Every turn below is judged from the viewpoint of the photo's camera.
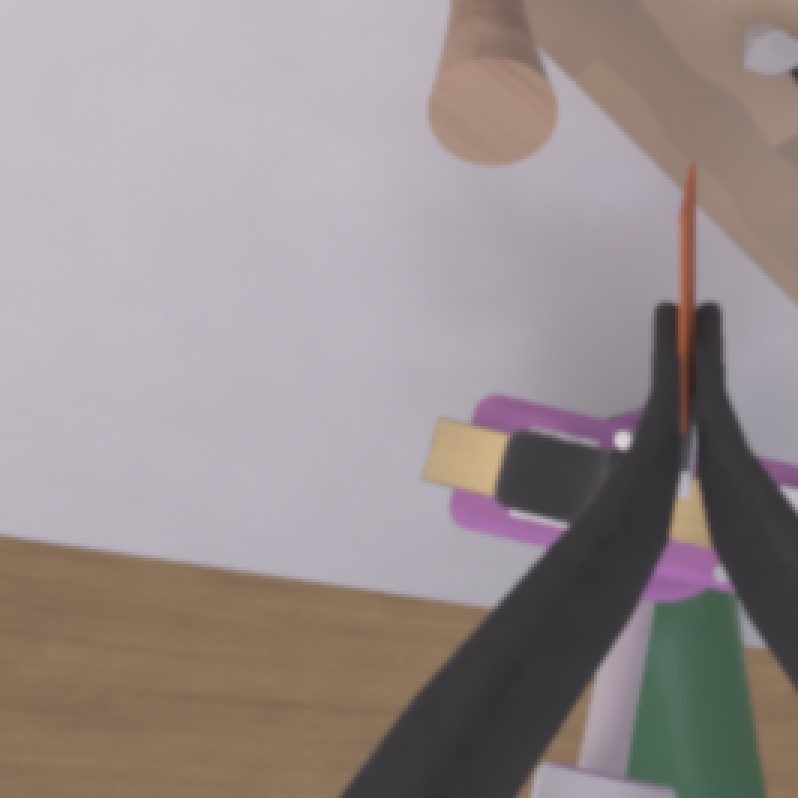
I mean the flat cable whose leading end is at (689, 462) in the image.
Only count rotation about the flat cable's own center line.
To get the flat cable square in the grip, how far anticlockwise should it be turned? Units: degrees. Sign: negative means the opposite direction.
5
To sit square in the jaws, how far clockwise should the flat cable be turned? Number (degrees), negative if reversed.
-5
